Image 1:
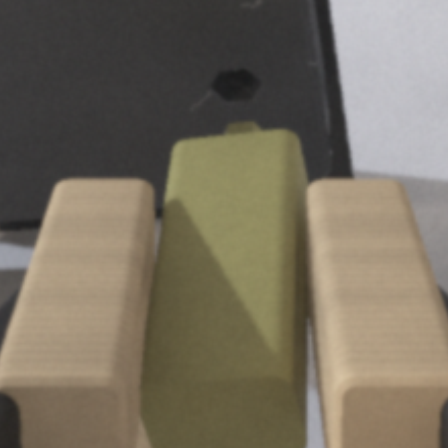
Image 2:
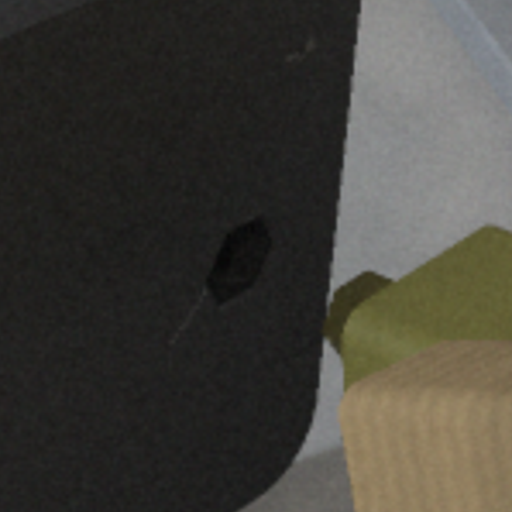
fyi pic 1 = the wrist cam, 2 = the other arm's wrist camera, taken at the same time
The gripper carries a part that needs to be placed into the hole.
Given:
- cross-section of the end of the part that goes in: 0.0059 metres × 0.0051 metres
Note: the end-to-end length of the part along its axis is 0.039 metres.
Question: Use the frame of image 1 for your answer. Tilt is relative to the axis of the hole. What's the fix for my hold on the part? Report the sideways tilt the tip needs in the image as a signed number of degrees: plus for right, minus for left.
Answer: -3.1°
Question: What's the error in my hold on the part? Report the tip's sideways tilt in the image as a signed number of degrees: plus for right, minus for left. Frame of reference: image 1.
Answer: 3.1°
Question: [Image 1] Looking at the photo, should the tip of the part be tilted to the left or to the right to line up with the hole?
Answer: To the left.
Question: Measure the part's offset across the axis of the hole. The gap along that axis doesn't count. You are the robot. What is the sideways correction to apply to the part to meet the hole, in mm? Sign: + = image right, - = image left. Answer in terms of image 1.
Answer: -1.1 mm
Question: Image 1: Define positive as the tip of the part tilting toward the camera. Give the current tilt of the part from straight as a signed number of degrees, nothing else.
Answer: -7.9
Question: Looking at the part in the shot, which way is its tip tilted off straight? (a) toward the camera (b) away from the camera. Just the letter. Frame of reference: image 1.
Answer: b
